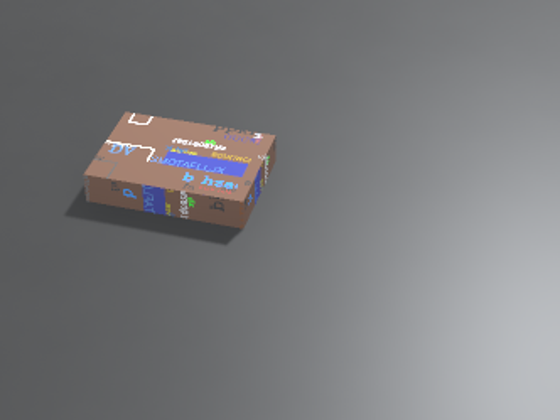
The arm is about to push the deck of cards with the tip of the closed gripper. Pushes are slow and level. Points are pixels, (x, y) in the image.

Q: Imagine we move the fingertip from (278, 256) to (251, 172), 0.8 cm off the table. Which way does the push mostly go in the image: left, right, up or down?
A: up

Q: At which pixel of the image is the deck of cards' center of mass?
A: (182, 167)

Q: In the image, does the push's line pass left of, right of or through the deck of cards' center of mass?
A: Right of it

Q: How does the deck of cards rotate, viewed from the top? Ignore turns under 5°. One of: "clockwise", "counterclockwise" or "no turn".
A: counterclockwise
